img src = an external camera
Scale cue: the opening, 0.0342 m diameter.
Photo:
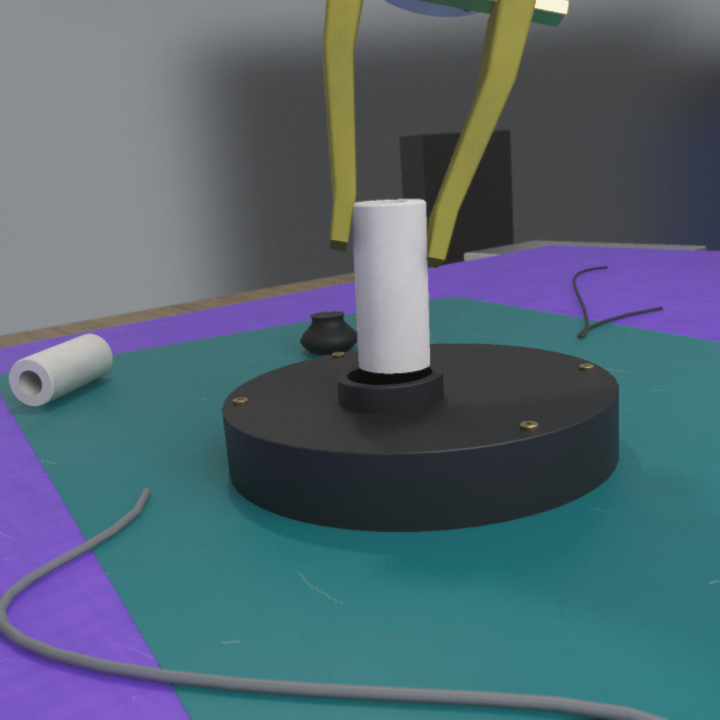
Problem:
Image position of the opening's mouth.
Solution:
(389, 373)

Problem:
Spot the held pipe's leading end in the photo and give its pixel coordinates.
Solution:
(394, 364)

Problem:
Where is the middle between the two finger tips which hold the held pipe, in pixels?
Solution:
(385, 254)

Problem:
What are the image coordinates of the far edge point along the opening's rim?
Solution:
(389, 363)

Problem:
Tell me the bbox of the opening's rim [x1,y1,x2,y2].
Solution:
[347, 362, 432, 384]

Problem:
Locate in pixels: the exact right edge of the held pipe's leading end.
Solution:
(430, 362)

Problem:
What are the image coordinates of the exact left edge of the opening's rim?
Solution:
(346, 376)

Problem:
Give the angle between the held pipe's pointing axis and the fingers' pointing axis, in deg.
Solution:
20°

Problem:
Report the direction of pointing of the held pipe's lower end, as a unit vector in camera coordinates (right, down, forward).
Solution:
[0.05, 0.97, 0.23]

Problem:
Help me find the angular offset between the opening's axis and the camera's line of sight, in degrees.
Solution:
76°

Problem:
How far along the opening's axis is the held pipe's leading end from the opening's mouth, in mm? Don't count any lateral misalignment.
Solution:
3.0 mm

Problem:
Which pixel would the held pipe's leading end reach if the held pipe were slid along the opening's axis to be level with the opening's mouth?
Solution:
(395, 371)

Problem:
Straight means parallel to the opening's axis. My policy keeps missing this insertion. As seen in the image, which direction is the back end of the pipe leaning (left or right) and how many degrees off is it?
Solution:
Right, 2 degrees

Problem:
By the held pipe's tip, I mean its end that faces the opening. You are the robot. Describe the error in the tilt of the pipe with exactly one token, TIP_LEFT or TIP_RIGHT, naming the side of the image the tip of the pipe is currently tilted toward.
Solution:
TIP_LEFT

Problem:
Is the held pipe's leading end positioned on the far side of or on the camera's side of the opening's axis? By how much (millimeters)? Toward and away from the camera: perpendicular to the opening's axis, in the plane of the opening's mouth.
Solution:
far side, 2.3 mm

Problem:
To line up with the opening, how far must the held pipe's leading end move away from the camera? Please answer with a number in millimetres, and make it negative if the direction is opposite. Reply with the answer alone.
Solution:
-2.3

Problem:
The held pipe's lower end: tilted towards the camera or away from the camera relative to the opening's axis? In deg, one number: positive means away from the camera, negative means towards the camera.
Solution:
0

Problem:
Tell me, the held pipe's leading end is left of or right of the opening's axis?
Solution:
right

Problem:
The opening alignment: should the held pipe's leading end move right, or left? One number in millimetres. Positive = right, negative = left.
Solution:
-2.2
